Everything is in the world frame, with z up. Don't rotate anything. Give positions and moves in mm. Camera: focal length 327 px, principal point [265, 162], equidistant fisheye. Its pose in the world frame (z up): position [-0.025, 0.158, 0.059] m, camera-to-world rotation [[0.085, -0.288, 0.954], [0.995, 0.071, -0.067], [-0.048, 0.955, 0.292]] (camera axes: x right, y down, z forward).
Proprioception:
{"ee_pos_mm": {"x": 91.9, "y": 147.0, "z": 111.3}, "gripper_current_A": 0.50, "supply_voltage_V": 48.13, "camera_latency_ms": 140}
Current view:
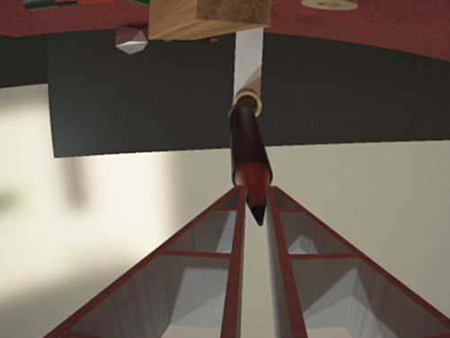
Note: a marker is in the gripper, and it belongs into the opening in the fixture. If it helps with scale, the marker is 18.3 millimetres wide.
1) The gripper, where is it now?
{"x": 91.9, "y": 147.0, "z": 111.3}
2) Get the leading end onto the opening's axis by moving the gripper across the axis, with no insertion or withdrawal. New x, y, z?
{"x": 92.4, "y": 150.7, "z": 110.2}
